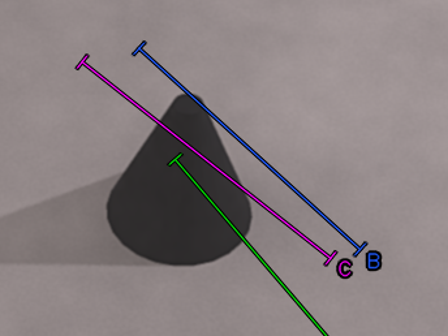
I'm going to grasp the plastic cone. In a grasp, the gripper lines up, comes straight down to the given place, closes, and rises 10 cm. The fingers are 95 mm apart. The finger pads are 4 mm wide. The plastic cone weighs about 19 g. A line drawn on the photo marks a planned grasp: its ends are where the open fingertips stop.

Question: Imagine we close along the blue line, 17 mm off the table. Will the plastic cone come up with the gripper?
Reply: No
